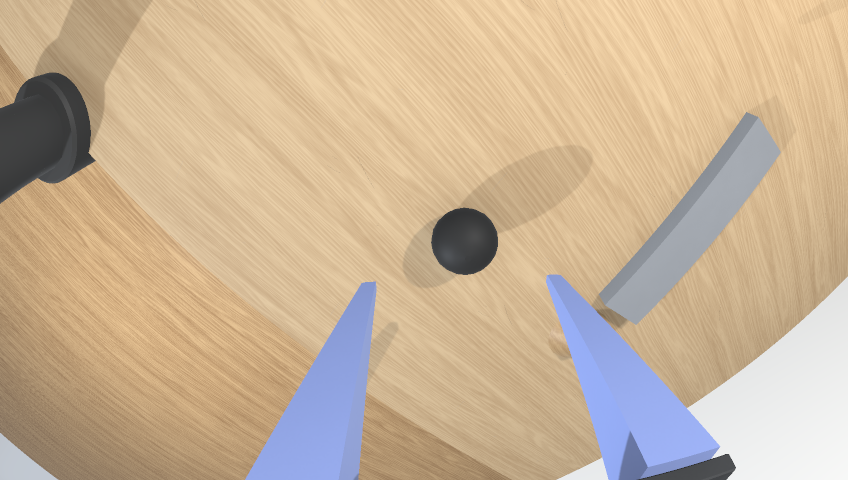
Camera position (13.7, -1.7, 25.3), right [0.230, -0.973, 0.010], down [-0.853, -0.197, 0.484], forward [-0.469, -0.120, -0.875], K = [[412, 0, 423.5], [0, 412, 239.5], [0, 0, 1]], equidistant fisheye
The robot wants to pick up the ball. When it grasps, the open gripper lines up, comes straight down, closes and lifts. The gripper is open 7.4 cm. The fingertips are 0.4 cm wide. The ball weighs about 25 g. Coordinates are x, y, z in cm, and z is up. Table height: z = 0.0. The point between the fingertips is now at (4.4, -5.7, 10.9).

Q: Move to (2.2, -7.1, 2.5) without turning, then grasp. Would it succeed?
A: Yes.
